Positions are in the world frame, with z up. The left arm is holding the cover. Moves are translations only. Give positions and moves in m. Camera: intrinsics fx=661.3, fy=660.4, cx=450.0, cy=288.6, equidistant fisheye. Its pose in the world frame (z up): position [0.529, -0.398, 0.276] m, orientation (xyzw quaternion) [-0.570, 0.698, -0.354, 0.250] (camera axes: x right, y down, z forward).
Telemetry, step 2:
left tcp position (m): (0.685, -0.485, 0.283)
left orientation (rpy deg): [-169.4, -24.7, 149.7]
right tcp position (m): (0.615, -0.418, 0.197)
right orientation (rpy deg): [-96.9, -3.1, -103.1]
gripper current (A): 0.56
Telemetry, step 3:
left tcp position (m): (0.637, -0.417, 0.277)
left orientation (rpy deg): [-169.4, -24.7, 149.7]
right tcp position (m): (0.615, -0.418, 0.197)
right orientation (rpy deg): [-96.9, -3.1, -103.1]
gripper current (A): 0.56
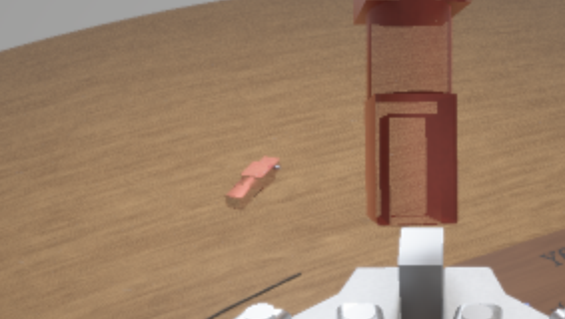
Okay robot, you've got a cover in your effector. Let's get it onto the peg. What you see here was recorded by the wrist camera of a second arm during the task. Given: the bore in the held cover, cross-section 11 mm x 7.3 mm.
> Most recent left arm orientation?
[-169.4, -24.7, 149.7]
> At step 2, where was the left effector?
(0.685, -0.485, 0.283)
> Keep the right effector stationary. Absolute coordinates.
(0.615, -0.418, 0.197)
